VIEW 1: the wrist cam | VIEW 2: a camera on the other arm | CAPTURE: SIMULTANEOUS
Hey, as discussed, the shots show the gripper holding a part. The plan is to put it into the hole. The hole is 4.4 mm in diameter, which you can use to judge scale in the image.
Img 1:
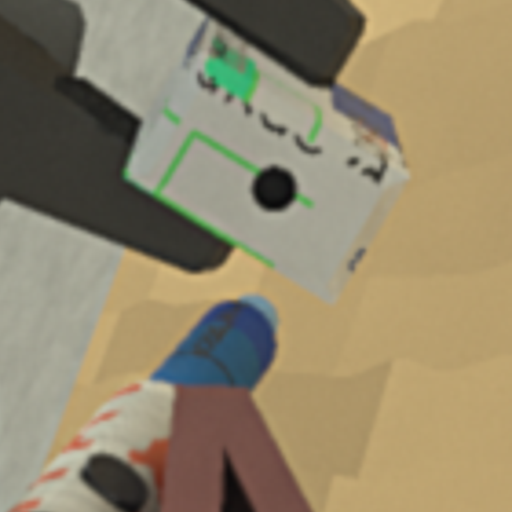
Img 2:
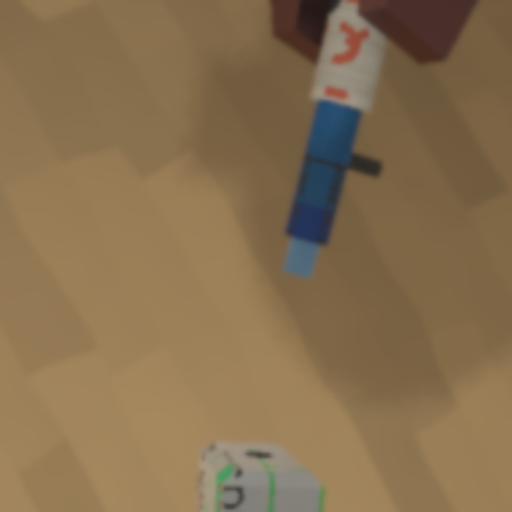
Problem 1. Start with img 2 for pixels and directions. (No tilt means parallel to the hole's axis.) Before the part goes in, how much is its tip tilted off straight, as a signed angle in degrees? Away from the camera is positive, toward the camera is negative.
+8°
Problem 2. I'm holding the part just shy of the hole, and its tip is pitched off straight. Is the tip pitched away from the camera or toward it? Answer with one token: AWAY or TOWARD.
AWAY
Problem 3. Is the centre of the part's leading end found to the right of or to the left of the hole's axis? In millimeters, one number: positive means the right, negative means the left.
+4.1
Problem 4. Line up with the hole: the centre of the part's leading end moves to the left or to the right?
left
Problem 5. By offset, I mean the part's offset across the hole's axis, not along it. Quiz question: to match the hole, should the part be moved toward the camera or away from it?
Toward it
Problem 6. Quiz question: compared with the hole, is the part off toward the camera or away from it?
Away from it
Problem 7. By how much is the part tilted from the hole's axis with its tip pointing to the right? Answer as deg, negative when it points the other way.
-12
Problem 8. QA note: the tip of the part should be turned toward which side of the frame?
Right
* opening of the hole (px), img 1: [274, 189]
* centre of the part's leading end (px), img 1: [254, 319]
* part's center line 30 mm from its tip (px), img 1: [131, 473]
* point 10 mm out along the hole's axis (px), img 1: [274, 214]
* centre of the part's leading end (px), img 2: [296, 273]
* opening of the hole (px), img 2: [258, 454]
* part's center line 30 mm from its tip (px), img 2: [347, 73]
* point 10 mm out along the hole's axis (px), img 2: [262, 386]
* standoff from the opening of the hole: 26.4 mm
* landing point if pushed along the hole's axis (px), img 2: [286, 454]
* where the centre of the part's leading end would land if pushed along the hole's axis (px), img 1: [258, 235]
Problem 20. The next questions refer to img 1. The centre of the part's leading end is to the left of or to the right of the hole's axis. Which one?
left
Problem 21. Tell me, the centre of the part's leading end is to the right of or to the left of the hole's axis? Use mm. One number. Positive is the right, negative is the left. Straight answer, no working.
-1.5
